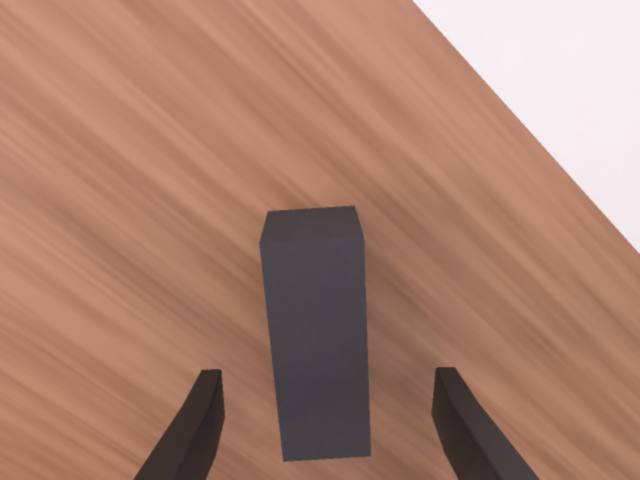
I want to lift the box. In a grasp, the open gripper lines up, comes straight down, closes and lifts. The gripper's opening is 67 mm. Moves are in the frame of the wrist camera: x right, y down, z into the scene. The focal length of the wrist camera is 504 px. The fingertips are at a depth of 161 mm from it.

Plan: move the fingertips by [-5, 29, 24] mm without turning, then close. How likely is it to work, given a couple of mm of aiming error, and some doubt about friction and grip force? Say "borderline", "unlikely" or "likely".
unlikely
